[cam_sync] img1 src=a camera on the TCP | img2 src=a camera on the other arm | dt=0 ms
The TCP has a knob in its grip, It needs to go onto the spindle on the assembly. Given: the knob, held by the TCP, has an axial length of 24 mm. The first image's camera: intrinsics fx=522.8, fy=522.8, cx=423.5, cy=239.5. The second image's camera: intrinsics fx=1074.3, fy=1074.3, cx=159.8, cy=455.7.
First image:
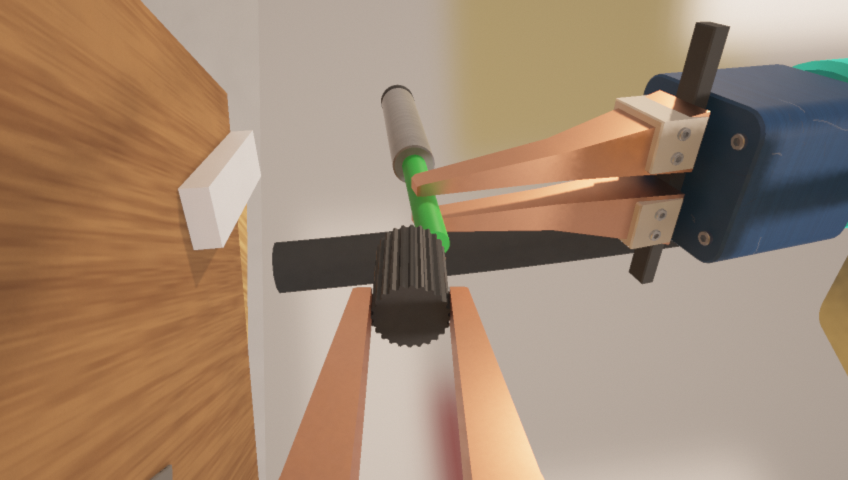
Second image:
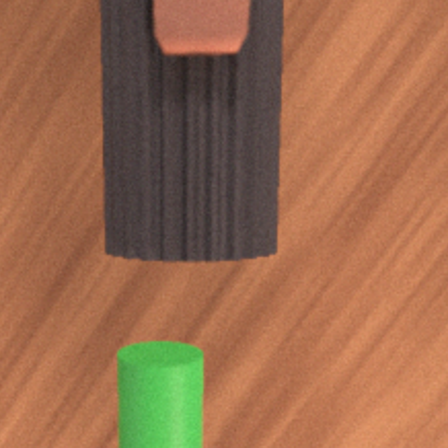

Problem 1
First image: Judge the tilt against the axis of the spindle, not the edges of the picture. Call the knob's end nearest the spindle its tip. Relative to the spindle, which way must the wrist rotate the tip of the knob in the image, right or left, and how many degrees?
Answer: Left, 6 degrees

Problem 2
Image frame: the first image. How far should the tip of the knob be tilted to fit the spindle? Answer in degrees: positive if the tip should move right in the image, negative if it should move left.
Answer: -6°

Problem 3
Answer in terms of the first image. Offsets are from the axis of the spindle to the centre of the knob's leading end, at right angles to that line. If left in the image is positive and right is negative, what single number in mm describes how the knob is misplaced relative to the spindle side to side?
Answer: +6.4 mm

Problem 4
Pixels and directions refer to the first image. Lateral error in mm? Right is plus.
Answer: -6.4 mm

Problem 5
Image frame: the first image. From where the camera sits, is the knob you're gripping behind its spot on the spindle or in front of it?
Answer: In front

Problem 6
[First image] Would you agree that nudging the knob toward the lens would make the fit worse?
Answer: Yes

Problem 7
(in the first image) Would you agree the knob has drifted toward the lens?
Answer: Yes
